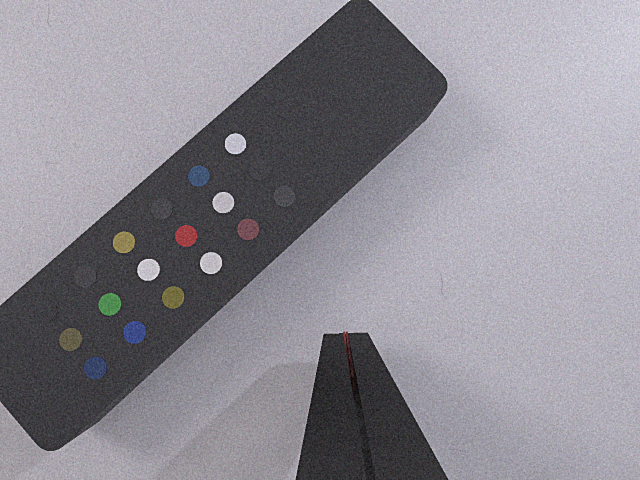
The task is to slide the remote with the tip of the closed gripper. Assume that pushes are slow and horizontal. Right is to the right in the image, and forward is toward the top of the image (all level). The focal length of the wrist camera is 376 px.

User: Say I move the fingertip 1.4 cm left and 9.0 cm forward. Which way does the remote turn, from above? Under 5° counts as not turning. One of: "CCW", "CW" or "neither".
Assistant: CCW

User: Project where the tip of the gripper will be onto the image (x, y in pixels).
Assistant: [305, 92]

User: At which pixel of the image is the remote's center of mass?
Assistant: [221, 215]

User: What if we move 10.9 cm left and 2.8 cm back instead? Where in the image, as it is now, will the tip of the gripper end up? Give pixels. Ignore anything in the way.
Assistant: [19, 431]

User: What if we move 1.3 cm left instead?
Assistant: [305, 345]

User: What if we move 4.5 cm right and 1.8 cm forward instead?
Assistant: [471, 292]

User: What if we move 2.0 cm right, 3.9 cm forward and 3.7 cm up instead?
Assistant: [432, 216]
